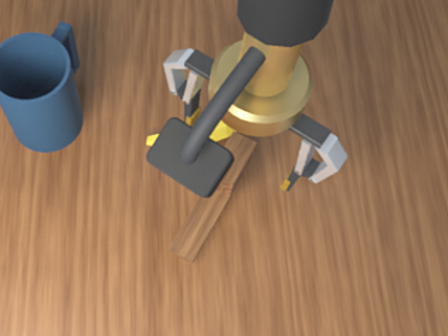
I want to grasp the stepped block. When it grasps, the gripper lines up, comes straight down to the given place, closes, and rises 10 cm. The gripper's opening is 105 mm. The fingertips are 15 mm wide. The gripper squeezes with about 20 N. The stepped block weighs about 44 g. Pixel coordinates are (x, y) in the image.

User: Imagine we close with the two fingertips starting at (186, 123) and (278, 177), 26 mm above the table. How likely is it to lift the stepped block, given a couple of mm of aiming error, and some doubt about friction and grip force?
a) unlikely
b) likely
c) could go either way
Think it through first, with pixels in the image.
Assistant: Way in: clear.
The fingers overlap it by 16 mm from their tips.
Width at the pads: 27 mm
Once gripped, the pads press on it head-on.
Weight: about 44 g
Center of mass: (222, 180), 29 mm horizontally from the middle of where it's gripped
The pads can hold that.
Answer: b
